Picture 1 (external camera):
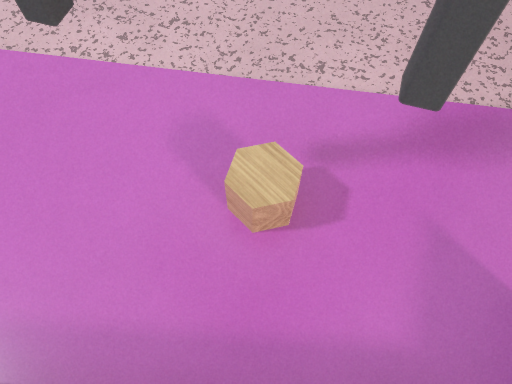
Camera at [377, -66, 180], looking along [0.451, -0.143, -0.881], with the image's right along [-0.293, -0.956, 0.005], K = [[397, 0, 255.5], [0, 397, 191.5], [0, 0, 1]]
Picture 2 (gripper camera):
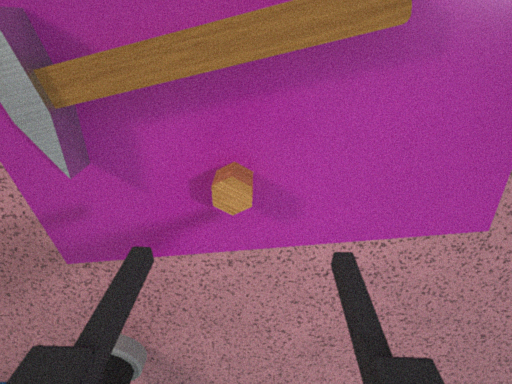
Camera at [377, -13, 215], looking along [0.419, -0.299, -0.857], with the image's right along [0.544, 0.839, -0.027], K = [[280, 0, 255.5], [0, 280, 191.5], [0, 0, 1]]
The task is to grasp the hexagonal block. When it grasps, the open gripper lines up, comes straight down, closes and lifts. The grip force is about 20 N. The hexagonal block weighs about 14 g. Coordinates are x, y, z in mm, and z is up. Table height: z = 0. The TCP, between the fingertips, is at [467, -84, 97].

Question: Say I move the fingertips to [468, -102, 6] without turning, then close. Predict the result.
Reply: It's held firmly, and lifts cleanly.

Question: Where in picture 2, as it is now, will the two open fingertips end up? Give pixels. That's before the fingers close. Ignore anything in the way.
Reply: [175, 188] and [292, 191]

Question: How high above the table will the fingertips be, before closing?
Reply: 6 mm

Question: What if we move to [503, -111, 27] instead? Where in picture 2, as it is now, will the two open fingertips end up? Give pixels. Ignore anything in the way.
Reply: [187, 235] and [304, 238]

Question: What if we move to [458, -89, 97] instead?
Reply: [137, 246] and [317, 251]

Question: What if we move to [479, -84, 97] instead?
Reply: [167, 265] and [340, 270]

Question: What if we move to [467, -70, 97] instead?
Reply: [172, 243] and [356, 247]
